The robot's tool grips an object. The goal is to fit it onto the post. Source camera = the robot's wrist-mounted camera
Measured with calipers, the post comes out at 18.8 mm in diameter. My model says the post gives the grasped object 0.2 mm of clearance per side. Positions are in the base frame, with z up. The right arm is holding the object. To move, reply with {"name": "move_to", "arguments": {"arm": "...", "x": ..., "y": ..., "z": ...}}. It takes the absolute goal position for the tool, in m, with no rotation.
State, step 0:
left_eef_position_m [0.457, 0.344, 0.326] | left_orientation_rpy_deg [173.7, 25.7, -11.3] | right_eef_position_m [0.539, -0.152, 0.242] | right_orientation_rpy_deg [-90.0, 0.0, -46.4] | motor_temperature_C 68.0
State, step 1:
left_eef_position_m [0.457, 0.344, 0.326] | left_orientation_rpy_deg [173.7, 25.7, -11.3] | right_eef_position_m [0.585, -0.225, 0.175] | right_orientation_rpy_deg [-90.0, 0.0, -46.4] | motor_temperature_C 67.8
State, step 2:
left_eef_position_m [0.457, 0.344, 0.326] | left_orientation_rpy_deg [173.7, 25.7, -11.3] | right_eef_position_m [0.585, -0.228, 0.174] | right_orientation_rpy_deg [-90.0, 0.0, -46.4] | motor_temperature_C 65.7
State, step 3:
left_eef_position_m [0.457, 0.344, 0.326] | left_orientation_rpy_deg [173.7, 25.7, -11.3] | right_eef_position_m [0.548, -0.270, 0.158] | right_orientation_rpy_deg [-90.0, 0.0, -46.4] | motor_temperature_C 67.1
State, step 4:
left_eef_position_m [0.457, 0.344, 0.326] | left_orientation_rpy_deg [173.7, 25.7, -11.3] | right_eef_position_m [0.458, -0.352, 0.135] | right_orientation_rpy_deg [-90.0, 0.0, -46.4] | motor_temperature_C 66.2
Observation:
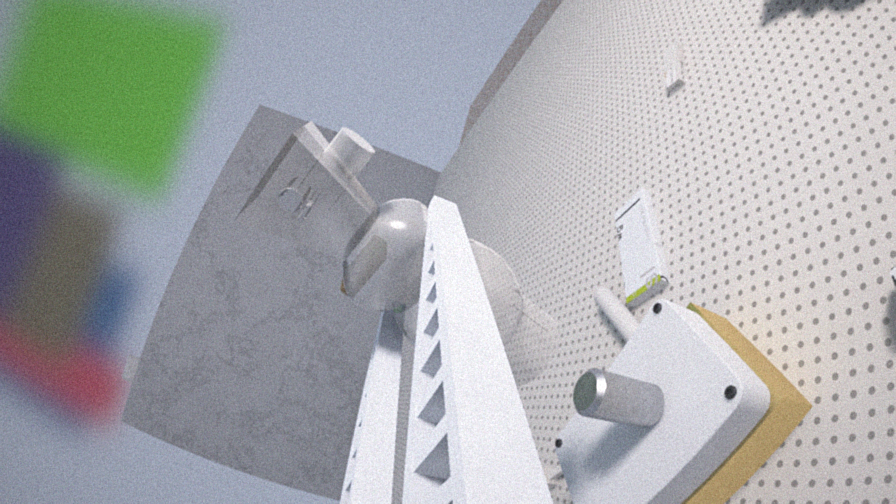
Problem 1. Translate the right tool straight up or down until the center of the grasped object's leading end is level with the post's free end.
{"name": "move_to", "arguments": {"arm": "right", "x": 0.458, "y": -0.352, "z": 0.108}}

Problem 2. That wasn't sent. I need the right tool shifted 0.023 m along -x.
{"name": "move_to", "arguments": {"arm": "right", "x": 0.435, "y": -0.352, "z": 0.135}}
